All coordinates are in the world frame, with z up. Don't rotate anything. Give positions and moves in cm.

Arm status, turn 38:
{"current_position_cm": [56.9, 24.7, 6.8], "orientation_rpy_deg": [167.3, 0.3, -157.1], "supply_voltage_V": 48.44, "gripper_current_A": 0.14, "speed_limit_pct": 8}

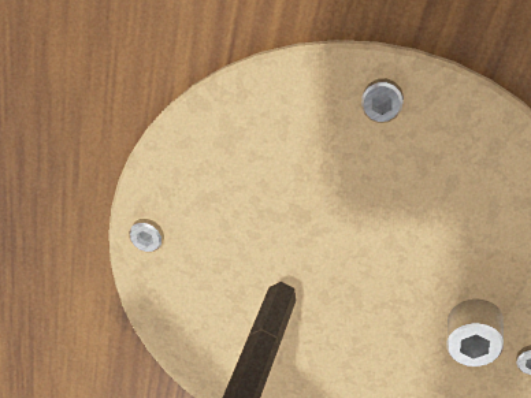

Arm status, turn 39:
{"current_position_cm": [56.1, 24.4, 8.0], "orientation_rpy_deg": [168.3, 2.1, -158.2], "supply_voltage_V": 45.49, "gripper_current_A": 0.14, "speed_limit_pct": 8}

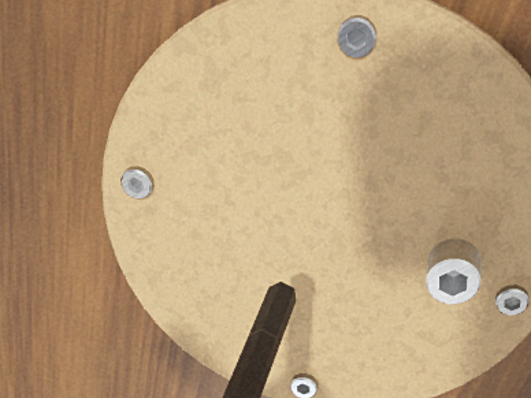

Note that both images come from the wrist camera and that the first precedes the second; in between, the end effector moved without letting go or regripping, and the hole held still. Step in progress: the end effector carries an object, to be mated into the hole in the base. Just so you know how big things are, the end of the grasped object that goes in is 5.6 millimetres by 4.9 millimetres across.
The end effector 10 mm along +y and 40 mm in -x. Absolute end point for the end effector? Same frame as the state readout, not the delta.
[52.1, 25.4, 8.0]
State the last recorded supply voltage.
45.49 V
